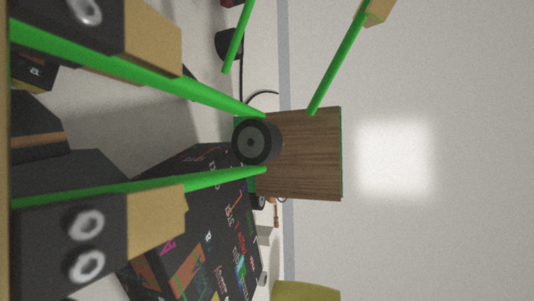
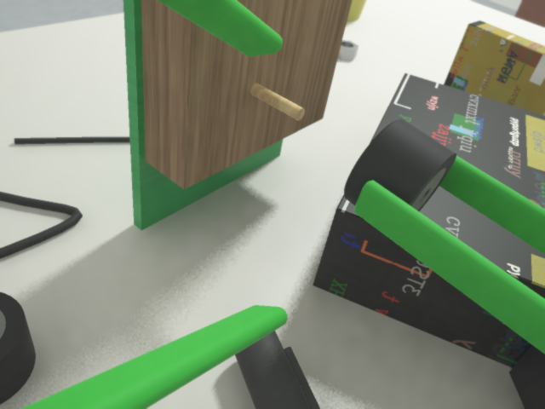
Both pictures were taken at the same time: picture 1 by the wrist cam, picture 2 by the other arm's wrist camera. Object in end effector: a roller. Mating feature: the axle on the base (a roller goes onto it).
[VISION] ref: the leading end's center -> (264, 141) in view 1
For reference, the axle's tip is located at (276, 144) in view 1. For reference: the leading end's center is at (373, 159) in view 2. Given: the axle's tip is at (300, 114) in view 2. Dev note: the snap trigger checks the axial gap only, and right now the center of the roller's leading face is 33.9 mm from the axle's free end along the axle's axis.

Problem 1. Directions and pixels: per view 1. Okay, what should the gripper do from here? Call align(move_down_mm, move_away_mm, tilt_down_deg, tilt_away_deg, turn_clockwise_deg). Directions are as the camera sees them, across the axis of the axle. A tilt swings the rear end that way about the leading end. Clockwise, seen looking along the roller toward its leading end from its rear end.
align(2.8, 0.2, 0, -7, 0)
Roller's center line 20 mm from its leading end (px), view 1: (251, 142)
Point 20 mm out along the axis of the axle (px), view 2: (344, 138)
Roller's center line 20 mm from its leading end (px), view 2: (422, 193)
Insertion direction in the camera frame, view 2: [-0.75, -0.50, 0.42]
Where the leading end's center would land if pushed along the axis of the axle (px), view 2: (296, 116)
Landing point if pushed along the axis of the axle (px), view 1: (276, 141)
